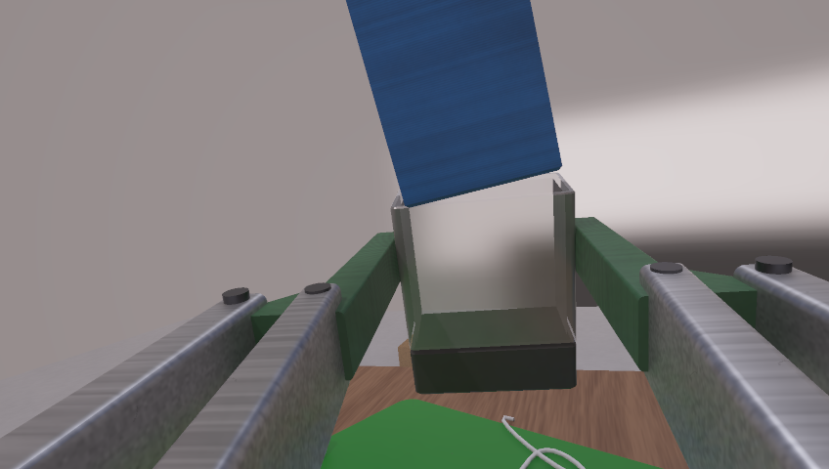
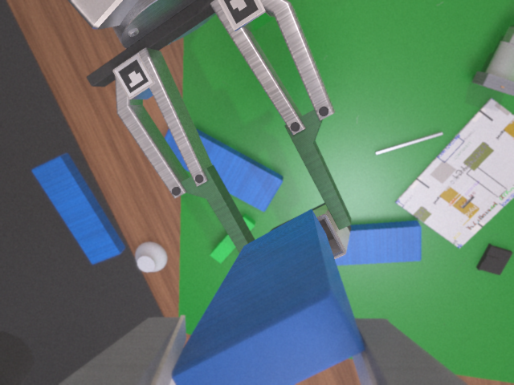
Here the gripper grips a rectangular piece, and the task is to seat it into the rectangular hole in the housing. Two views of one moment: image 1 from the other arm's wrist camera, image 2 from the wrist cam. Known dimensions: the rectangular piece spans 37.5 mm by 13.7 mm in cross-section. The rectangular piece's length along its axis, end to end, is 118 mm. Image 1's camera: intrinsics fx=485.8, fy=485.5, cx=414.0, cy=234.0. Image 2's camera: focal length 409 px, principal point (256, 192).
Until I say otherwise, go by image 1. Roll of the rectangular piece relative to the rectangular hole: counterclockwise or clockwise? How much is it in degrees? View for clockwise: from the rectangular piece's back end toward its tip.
counterclockwise, 1.4°
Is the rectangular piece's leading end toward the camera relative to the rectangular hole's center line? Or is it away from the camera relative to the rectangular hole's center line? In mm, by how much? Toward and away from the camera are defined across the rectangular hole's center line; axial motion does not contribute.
toward, 8.6 mm
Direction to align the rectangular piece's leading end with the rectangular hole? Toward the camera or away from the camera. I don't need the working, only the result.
away
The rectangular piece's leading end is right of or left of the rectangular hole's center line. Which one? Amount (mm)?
right, 0.6 mm
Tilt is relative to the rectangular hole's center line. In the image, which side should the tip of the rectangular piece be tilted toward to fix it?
Left
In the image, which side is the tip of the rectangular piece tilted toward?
Right
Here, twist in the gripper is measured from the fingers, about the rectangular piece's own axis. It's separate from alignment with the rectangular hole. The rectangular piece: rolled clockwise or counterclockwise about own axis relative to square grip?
counterclockwise
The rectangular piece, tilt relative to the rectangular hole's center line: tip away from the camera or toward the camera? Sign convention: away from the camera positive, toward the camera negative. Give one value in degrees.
-2.9
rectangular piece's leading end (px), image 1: (481, 184)
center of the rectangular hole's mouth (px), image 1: (479, 188)
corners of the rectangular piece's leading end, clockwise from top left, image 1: (413, 197), (548, 162), (558, 170), (409, 207)
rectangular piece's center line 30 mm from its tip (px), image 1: (451, 61)
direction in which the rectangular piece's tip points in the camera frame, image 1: [0.27, 0.93, 0.26]
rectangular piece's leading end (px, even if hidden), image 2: (284, 239)
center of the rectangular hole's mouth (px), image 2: (294, 252)
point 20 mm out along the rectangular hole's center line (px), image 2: (286, 264)
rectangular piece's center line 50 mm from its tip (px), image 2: (279, 267)
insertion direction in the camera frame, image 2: [0.26, -0.12, 0.96]
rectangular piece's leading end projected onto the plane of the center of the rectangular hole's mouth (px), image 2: (285, 237)
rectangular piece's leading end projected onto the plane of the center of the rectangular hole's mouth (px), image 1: (482, 197)
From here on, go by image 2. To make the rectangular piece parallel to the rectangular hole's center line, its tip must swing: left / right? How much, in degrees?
right, 9.4°
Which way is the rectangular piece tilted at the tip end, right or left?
Left
